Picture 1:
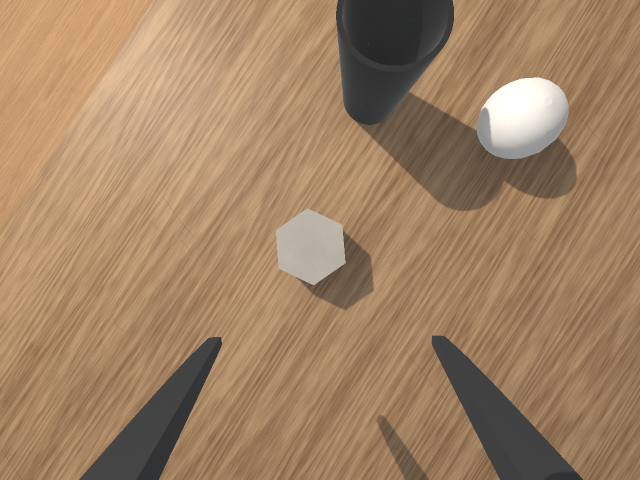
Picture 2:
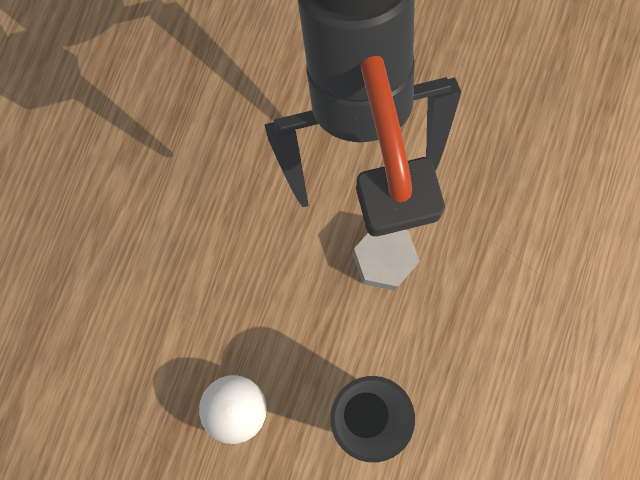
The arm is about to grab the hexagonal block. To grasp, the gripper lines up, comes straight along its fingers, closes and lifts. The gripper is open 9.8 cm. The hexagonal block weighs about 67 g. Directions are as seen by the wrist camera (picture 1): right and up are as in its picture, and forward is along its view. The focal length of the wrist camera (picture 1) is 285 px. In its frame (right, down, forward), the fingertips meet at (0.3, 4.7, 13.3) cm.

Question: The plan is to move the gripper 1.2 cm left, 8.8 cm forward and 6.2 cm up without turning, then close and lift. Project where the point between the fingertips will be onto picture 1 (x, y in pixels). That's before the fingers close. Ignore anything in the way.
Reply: (307, 220)

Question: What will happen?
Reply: A finger catches its edge, and pushes it aside.
